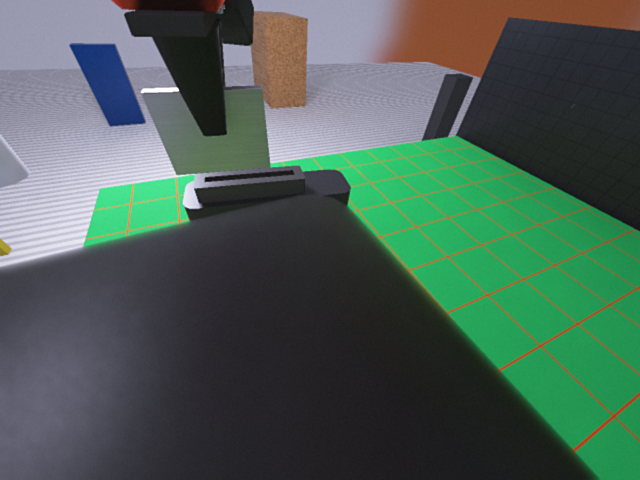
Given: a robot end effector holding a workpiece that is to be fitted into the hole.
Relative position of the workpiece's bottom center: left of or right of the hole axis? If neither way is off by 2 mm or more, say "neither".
Left

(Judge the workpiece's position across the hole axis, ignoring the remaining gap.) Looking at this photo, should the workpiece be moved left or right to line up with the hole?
It should be moved right.

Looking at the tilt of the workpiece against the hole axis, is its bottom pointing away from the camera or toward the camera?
Away

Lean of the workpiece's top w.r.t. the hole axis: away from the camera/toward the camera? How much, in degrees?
Toward, 3 deg
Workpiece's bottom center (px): (225, 169)
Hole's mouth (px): (251, 175)
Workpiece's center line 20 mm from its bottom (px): (218, 141)
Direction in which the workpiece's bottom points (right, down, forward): [-0.03, 0.67, 0.74]
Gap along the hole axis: 8 mm
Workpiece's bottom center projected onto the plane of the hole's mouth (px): (227, 178)
